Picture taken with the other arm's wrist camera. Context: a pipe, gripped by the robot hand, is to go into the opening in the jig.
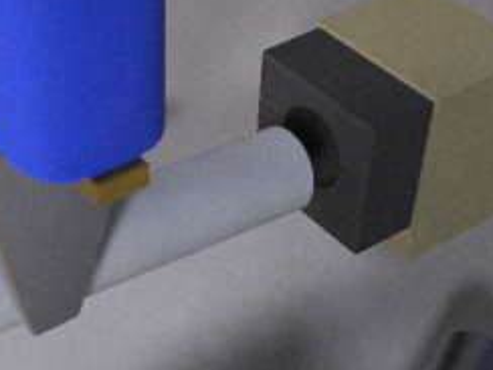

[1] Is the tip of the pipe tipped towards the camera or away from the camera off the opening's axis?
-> away
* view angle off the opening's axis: 56 degrees
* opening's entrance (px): (310, 147)
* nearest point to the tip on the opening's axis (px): (277, 162)
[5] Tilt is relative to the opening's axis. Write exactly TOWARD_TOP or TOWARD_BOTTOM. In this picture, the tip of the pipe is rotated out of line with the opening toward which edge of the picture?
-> TOWARD_BOTTOM
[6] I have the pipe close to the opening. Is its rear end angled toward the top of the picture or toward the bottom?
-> Top
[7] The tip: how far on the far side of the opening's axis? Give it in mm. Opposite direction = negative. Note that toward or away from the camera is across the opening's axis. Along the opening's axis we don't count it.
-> -1.8
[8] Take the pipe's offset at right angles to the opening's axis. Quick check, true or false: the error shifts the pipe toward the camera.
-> True
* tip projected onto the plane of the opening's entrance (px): (317, 153)
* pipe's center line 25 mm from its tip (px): (215, 195)
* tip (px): (284, 168)
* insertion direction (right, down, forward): [0.83, -0.40, 0.38]
